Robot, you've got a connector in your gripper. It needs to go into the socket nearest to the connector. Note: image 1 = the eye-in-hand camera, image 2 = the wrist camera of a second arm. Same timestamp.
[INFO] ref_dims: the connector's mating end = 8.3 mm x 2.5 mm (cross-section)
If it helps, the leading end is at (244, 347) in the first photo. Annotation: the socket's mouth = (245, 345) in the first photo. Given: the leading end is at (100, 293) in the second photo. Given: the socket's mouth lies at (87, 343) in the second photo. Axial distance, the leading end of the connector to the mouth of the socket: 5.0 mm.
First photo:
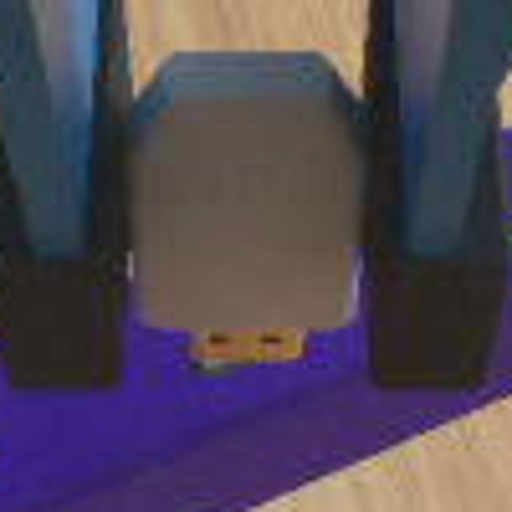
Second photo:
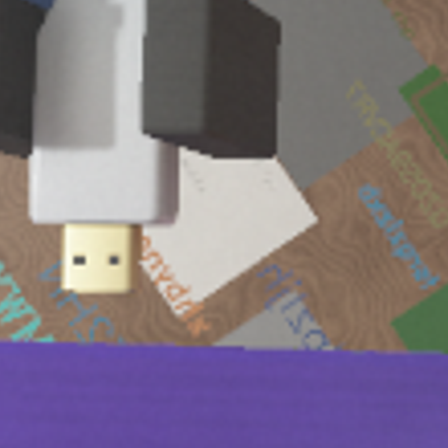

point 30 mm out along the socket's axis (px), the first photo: (247, 103)
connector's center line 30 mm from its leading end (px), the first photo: (247, 91)
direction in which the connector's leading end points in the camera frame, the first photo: [-0.01, 0.55, 0.83]
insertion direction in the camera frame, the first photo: [-0.01, 0.55, 0.83]
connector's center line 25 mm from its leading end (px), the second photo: (108, 45)
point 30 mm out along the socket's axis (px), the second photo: (96, 40)
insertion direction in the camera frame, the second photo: [-0.03, 1.00, 0.03]
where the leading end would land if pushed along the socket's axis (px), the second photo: (99, 343)
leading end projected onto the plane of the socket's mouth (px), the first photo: (244, 380)
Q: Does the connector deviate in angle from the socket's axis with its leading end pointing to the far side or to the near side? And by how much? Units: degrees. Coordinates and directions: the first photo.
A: 0°
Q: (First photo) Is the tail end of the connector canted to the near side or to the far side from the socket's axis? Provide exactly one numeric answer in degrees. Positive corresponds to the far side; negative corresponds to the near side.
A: 0
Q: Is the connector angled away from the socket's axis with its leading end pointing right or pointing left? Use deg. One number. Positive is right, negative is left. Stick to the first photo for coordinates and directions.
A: 0
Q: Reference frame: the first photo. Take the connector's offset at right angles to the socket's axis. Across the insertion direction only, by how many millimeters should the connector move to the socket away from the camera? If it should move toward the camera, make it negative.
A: +3 mm
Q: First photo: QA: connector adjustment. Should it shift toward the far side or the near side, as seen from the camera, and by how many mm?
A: Far side, 3 mm
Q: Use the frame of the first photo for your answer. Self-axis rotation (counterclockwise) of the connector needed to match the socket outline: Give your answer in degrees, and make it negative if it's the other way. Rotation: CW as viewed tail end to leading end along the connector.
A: 25
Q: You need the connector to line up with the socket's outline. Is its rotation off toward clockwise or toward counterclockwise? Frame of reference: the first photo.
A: It's off toward clockwise.
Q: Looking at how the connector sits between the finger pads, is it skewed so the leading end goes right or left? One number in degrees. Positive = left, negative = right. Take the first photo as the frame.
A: 1
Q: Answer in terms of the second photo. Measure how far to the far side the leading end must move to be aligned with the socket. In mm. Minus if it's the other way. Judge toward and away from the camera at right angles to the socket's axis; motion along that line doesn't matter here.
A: -3
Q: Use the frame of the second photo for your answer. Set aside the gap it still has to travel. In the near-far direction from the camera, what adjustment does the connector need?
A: Move it nearer the camera.
